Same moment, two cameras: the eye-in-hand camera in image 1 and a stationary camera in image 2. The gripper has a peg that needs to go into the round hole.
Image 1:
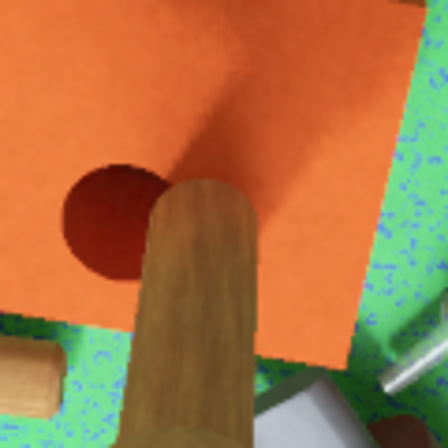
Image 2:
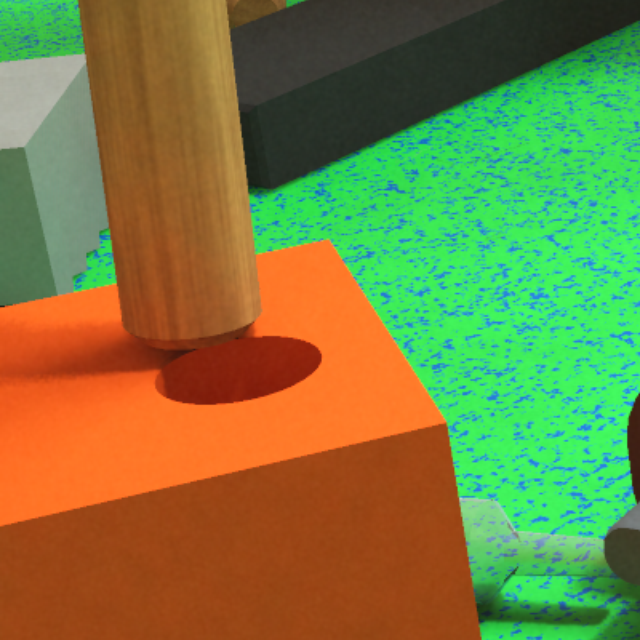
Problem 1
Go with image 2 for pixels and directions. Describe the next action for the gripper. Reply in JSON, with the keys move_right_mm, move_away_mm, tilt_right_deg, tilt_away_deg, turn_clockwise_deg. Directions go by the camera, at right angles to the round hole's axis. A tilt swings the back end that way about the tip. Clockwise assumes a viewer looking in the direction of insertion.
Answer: {"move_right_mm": 3.2, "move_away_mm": -8.9, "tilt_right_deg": -4, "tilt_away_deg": -3, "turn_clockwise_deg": 0}
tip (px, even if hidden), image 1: (205, 222)
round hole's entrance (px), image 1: (124, 224)
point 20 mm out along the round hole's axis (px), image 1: (102, 301)
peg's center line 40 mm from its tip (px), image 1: (186, 424)
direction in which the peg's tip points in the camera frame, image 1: [0.01, -0.58, 0.81]
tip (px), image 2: (194, 332)
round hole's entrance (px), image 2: (238, 369)
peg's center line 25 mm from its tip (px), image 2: (160, 64)
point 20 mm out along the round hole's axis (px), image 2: (197, 156)
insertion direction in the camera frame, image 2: [0.09, 0.91, 0.41]
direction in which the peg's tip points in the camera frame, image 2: [0.04, 0.93, 0.36]
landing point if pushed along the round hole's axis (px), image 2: (196, 340)
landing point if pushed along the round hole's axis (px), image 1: (205, 219)
